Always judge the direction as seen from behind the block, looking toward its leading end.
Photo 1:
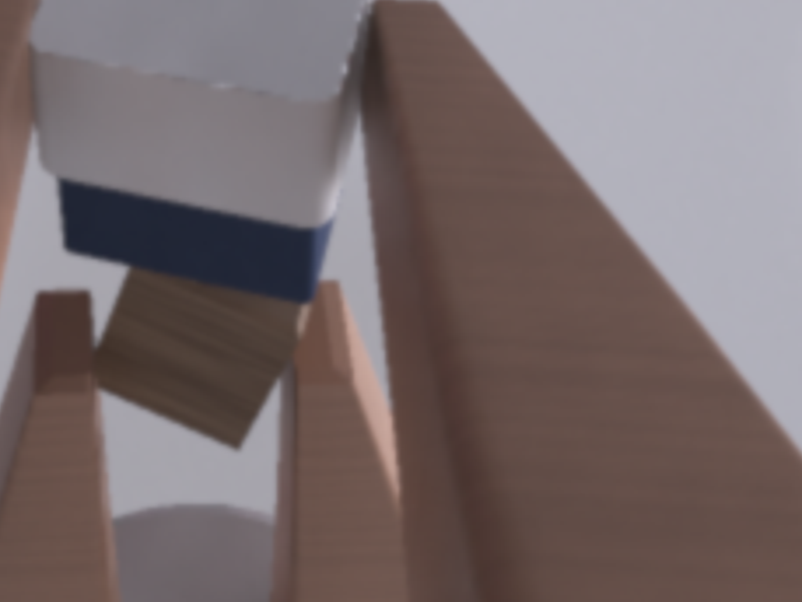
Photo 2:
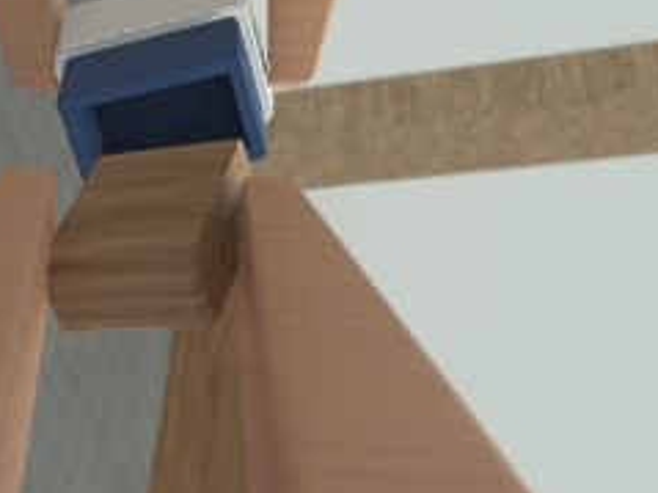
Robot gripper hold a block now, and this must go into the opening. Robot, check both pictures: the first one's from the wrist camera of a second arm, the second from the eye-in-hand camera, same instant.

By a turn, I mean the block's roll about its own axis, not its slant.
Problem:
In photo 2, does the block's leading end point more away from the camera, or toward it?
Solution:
Away

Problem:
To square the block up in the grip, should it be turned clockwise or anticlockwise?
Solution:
Clockwise
